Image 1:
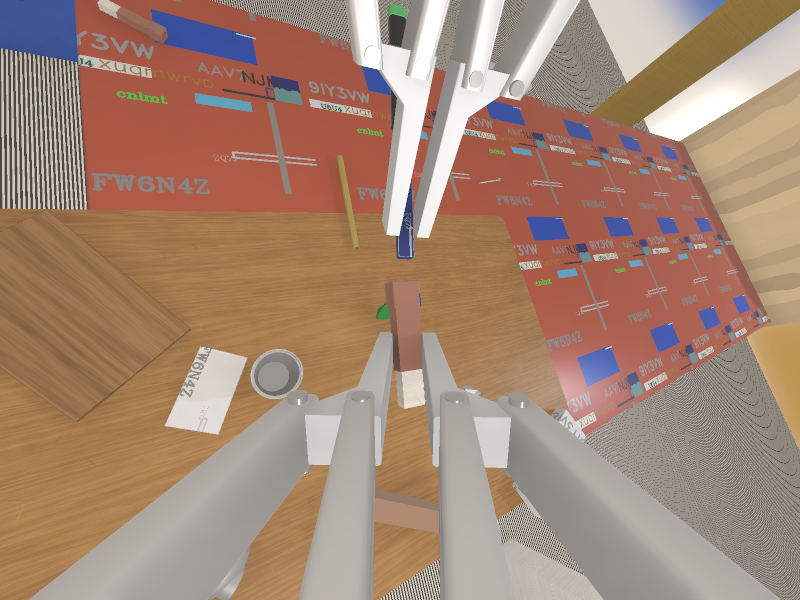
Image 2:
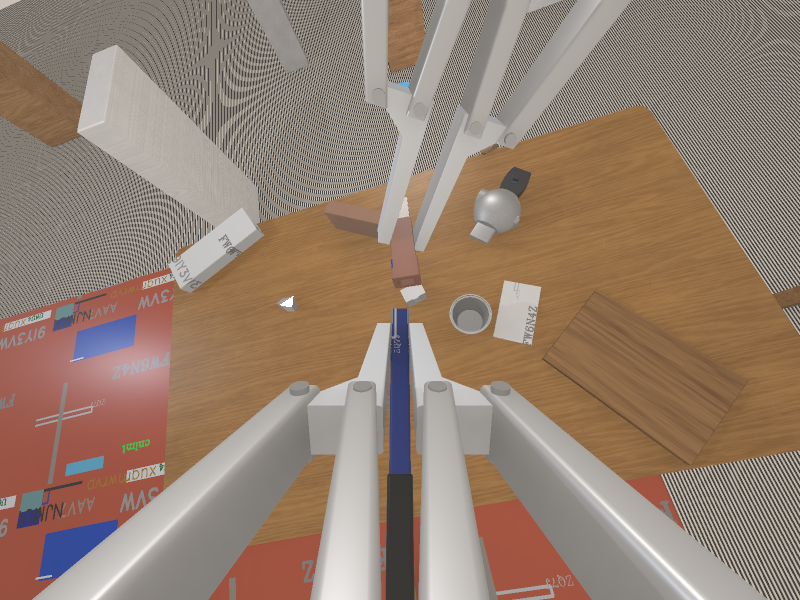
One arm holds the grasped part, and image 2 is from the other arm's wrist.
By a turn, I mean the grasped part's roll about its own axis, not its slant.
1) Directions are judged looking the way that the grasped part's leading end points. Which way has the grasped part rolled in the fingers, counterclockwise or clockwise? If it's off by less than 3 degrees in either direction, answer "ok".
Clockwise
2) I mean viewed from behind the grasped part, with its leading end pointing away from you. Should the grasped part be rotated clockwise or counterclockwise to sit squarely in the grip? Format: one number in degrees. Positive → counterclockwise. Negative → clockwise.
27
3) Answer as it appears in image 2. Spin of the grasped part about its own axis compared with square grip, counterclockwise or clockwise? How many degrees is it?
27 degrees counterclockwise
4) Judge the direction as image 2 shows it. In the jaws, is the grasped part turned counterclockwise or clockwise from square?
Counterclockwise
